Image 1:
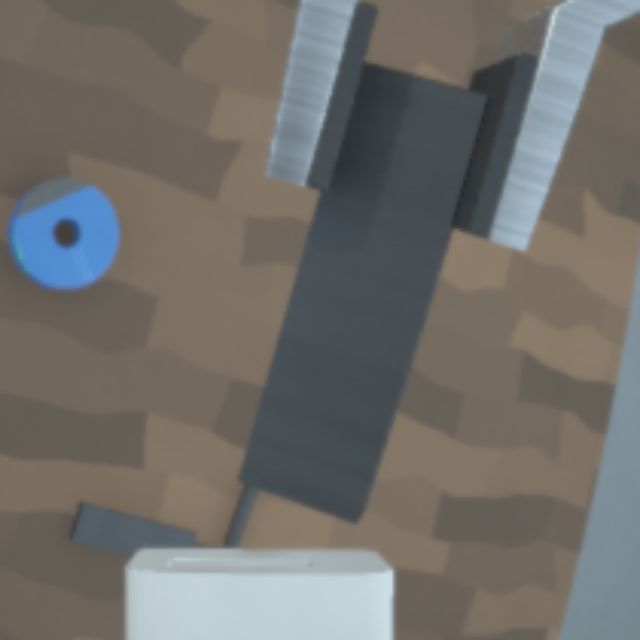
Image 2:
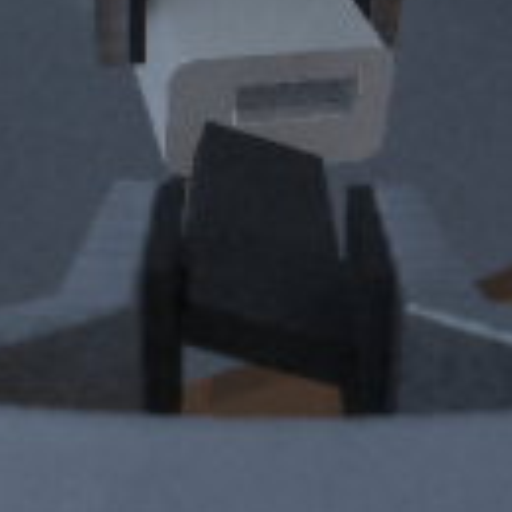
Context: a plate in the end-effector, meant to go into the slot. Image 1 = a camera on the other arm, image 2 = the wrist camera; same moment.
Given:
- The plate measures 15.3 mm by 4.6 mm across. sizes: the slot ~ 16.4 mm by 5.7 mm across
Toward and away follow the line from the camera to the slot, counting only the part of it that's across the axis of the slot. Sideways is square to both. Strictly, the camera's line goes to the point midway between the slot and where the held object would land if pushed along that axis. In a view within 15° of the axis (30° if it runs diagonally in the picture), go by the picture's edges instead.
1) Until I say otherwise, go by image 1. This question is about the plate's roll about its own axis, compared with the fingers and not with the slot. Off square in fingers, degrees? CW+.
+18°
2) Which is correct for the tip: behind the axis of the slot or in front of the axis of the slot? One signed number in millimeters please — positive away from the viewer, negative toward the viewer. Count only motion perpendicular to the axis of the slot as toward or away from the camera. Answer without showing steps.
2.7
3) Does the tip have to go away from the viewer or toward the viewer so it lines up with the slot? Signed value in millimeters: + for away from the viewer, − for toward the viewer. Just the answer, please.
-2.7
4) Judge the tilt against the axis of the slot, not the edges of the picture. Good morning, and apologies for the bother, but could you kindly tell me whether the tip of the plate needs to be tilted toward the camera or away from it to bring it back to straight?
Toward
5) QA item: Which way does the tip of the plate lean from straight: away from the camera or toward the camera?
The tip leans 15° away from the camera.
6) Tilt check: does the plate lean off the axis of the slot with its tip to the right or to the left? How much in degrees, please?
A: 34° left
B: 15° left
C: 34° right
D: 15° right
B
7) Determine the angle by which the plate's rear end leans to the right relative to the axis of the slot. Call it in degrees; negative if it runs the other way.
15
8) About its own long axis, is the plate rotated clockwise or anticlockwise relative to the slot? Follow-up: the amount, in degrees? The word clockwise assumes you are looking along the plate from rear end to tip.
clockwise, 17°
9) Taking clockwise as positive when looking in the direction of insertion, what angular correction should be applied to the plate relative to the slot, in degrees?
-17°
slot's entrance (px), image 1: (240, 562)
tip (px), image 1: (300, 498)
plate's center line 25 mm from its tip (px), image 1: (360, 301)
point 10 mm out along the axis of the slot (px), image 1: (241, 479)
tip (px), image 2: (258, 154)
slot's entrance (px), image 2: (298, 101)
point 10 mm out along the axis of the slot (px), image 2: (320, 143)
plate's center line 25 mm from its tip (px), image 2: (260, 229)
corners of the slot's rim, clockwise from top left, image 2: (239, 88), (359, 78), (354, 114), (236, 125)
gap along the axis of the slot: 7.5 mm
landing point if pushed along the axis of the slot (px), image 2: (243, 122)
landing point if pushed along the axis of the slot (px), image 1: (300, 559)
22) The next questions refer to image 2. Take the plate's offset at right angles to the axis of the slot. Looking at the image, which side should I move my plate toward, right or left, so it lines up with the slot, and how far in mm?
Right, 7.6 mm
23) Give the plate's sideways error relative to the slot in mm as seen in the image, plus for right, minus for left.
-7.6 mm
